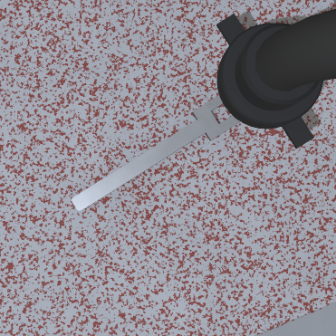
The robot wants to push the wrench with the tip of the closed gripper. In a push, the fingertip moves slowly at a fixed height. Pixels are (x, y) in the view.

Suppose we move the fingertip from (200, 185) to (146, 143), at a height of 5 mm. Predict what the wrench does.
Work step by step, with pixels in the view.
In the view, it goes mostly left.
The center of mass is at (160, 152).
The push's line passes through the center of mass.
Pushing left, through the center of mass, slides it with almost no turn.
Answer: It slides along with almost no turn.
